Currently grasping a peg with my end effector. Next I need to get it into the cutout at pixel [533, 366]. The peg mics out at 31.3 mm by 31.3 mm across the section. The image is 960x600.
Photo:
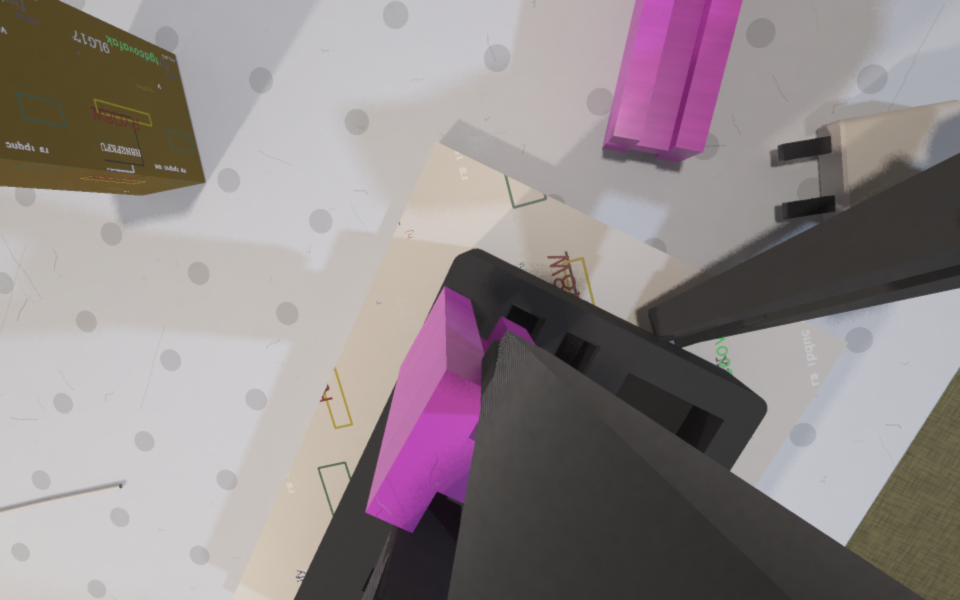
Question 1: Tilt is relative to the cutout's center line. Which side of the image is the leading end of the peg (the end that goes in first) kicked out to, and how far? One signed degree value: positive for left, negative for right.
10°
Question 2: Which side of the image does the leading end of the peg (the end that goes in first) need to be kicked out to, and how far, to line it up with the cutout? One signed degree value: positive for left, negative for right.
-10°
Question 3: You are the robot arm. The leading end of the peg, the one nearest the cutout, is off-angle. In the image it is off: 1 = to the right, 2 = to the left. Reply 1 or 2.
2
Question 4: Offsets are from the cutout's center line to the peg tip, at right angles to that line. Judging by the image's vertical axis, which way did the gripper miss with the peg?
Up
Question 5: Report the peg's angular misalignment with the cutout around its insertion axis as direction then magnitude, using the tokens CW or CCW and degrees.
CW 3
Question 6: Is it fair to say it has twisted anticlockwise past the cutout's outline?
No
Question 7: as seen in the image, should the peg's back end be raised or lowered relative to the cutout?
it should be raised.
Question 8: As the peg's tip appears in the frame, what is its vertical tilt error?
Tip tilted up
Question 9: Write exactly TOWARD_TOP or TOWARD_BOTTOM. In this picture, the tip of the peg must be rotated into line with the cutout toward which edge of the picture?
TOWARD_BOTTOM
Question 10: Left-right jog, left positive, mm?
-24 mm
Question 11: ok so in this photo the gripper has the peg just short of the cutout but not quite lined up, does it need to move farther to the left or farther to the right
farther to the right
